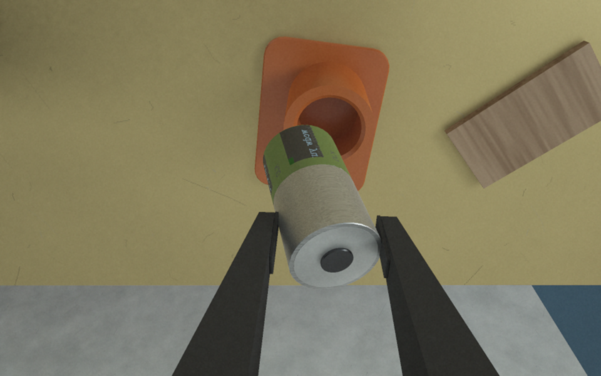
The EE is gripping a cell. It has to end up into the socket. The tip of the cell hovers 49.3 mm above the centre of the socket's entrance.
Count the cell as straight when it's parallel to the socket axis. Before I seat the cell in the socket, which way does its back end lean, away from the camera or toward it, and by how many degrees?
Away from the camera, by 10 degrees.
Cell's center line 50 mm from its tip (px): (328, 236)
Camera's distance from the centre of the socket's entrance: 24.7 cm
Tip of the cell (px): (299, 156)
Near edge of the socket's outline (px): (329, 98)

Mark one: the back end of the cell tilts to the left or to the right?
right
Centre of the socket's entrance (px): (329, 130)
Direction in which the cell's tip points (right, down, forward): [-0.21, -0.62, 0.75]

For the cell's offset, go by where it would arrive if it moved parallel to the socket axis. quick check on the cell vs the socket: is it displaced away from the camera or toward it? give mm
toward the camera, 7.8 mm

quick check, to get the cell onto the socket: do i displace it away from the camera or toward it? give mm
away from the camera, 7.8 mm
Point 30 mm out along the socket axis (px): (330, 153)
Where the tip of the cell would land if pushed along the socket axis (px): (302, 117)

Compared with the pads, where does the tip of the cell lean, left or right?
Left
